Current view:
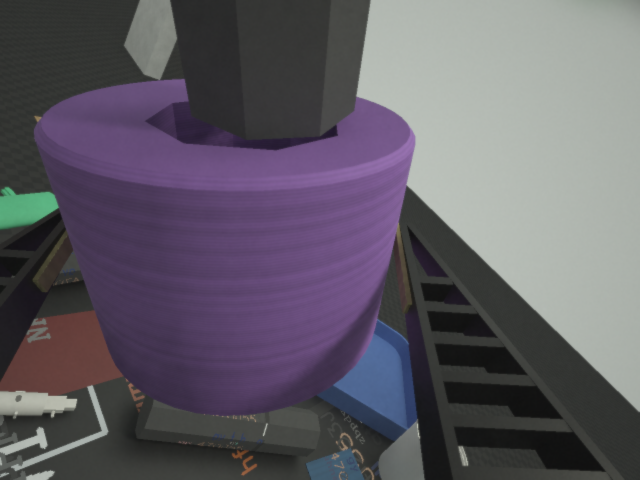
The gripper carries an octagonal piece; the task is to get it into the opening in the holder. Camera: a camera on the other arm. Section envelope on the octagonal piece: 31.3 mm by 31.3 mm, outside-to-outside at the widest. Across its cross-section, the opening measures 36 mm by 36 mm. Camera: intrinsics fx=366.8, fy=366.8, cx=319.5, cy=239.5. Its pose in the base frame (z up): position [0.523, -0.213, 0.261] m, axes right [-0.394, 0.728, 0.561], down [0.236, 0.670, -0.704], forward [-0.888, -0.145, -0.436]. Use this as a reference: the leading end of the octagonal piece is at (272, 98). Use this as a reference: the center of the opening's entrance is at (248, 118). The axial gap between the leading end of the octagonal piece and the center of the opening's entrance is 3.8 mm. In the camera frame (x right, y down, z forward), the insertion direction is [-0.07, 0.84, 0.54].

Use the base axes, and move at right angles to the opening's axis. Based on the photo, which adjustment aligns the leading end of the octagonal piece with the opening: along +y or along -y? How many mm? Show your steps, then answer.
Move right ≈ -4.7 mm, along [-0.53, 0.69, 0.49]
Move farther from the camera ≈ -1.4 mm, along [-0.81, -0.58, -0.06]
y: -4.7 × 0.69 + -1.4 × -0.58 = -2.4 mm
So: 2.4 mm -y
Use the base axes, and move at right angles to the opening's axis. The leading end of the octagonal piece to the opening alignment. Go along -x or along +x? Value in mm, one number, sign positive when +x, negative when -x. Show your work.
Move right ≈ -4.7 mm, along [-0.53, 0.69, 0.49]
Move farther from the camera ≈ -1.4 mm, along [-0.81, -0.58, -0.06]
x: -4.7 × -0.53 + -1.4 × -0.81 = 3.6 mm
So: 3.6
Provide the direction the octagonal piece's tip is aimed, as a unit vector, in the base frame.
[-0.44, 0.31, -0.84]
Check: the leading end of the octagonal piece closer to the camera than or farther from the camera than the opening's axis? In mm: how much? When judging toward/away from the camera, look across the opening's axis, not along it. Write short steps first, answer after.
Tip at (272, 98), opening at (248, 118)
Gap along the axis ≈ 3.8 mm
Pushed straight in, it lands at (272, 117)
Its miss has a component of 1.8 px farther from the camera
Scale that way ≈ 1.3 px/mm
Offset = 1.8 / 1.3 = 1.4 mm
So: 1.4 mm farther
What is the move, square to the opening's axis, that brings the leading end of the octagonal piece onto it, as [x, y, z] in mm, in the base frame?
[3.6, -2.5, -2.3]
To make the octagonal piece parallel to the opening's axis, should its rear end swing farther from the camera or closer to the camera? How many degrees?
13° farther
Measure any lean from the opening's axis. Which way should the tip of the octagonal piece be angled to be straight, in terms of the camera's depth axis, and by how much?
Toward the camera, 13°
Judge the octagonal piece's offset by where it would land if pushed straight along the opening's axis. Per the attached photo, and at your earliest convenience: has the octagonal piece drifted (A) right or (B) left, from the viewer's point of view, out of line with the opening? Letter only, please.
A
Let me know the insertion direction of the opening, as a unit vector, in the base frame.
[-0.25, 0.43, -0.87]
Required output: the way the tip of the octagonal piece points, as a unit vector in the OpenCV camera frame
[-0.08, 0.70, 0.71]
